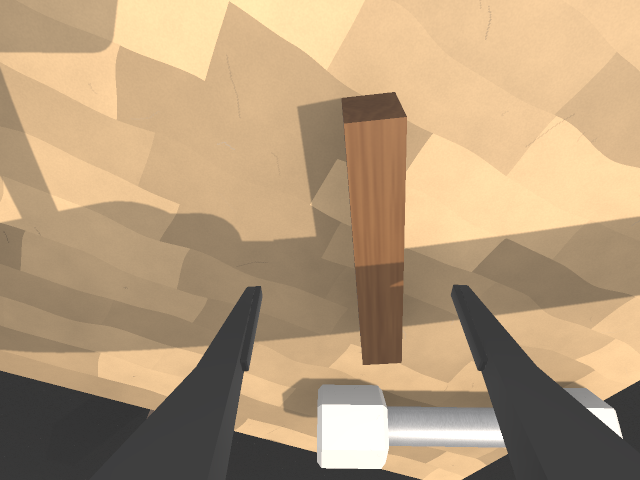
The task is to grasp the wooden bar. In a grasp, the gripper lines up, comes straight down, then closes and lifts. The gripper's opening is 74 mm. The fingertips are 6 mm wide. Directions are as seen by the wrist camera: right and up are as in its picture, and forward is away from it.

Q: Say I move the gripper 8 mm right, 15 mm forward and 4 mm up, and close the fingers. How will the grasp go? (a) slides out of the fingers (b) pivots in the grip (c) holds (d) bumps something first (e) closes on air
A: e

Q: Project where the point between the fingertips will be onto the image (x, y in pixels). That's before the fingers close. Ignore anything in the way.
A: (371, 276)
